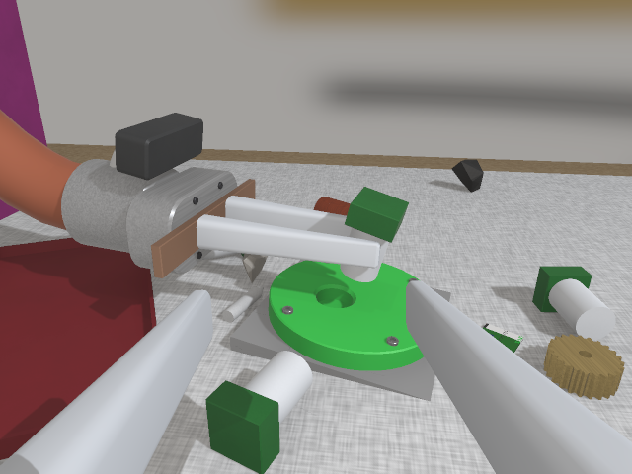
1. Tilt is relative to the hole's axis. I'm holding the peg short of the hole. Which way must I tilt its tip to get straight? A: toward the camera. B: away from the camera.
A
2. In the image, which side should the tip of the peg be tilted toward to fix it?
Right
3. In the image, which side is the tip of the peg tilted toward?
Left
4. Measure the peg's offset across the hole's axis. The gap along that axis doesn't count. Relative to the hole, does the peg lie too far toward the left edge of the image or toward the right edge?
It lies too far toward the right edge.
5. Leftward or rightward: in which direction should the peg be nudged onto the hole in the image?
Leftward
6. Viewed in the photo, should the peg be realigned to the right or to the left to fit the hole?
Left
